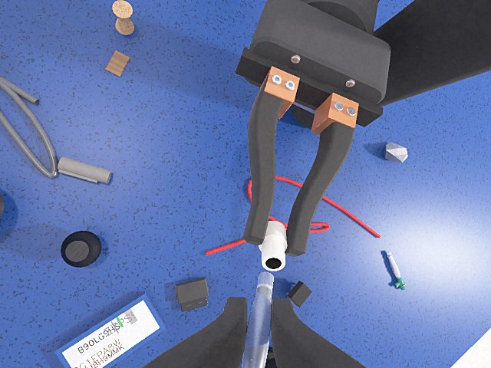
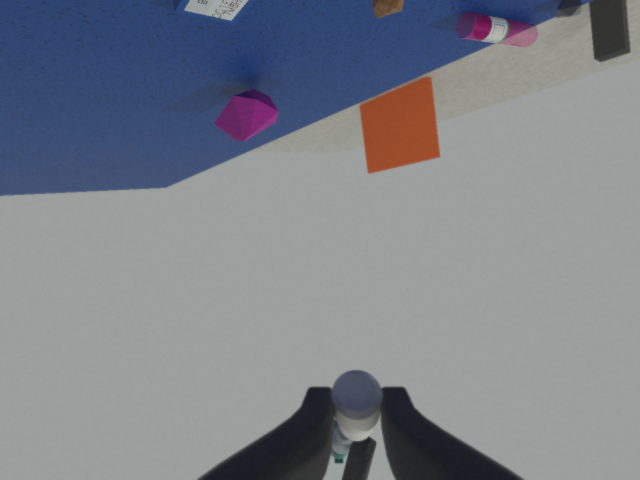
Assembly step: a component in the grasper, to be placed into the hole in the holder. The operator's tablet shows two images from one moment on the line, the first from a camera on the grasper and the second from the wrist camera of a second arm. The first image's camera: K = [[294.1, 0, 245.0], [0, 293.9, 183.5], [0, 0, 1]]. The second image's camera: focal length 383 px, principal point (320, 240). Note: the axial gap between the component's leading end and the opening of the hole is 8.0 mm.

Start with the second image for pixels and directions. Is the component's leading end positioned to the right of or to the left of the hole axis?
left
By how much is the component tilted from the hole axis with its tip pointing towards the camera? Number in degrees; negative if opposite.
10
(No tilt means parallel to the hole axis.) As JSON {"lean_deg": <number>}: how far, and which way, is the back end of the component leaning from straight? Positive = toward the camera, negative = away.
{"lean_deg": -10}
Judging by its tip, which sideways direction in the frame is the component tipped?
Right
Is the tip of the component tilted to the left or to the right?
The tip is tilted to the right.
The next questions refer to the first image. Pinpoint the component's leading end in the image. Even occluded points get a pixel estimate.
(266, 276)
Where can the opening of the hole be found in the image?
(273, 263)
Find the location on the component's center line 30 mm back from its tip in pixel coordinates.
(255, 348)
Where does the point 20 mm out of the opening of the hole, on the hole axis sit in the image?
(274, 301)
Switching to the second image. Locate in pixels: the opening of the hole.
(356, 422)
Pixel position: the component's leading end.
(346, 429)
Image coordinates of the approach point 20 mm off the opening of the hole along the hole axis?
(355, 443)
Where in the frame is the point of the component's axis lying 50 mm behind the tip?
(339, 447)
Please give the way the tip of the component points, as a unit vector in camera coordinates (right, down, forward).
[0.01, -0.57, -0.82]
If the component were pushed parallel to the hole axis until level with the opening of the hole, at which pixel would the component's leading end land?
(345, 420)
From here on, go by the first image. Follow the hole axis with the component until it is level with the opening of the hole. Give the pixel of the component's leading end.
(266, 262)
